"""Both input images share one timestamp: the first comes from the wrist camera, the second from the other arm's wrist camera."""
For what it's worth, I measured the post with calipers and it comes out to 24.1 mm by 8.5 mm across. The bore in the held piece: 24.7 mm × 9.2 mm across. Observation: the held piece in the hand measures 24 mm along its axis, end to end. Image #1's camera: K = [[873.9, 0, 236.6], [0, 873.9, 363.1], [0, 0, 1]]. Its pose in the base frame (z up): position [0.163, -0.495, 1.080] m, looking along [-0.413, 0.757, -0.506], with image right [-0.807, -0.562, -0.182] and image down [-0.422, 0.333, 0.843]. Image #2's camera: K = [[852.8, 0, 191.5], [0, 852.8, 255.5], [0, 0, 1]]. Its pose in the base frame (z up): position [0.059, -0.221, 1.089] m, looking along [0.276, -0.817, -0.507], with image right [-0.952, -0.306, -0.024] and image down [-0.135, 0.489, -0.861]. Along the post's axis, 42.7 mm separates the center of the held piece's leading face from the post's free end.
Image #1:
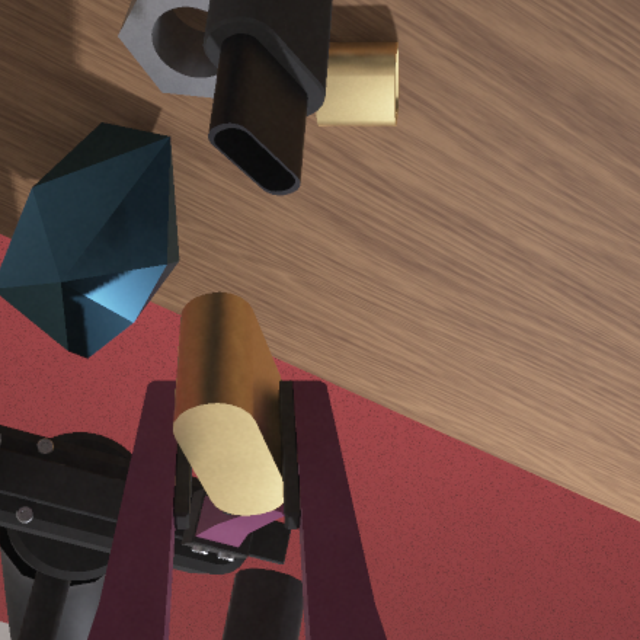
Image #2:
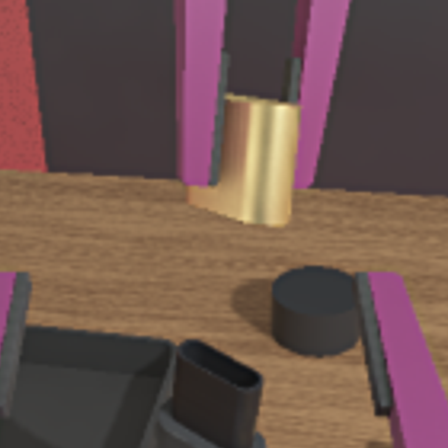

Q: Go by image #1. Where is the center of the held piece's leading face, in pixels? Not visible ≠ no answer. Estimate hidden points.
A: (232, 351)
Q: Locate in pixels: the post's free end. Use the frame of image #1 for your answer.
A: (255, 161)
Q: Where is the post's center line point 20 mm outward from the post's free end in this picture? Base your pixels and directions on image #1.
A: (245, 247)
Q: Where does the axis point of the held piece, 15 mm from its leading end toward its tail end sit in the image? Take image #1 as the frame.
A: (232, 416)
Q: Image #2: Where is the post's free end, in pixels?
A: (220, 364)
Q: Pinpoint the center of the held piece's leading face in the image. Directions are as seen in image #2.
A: (236, 212)
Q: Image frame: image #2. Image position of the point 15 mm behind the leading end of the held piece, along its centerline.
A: (242, 144)
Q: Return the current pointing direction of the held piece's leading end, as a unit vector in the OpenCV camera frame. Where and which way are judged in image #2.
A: [-0.08, 0.97, 0.24]
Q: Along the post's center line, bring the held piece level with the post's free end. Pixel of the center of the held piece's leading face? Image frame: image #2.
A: (216, 357)
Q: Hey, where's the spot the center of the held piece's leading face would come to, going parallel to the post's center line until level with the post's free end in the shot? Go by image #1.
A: (255, 153)
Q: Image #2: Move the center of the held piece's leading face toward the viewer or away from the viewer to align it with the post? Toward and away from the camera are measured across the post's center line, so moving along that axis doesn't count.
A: toward
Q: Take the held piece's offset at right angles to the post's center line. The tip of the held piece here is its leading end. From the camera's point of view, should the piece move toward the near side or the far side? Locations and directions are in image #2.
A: Toward the near side.
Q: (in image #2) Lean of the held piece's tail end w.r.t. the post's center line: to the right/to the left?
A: left
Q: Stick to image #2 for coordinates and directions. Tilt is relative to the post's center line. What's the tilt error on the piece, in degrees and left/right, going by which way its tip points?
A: 3° right
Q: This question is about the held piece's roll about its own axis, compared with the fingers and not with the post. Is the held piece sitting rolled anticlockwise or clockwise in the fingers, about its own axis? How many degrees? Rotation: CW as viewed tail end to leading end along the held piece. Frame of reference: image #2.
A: 18° anticlockwise
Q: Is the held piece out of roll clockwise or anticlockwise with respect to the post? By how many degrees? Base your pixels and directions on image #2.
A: 19° clockwise
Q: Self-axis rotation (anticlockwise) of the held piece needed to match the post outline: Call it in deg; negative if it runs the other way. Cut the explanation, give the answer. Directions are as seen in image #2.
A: 19
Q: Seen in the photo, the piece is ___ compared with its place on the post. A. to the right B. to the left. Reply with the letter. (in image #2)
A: B
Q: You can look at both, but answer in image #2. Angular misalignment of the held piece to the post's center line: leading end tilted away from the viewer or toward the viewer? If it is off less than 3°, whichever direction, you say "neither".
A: toward
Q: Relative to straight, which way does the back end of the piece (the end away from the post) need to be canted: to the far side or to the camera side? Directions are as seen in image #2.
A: Camera side
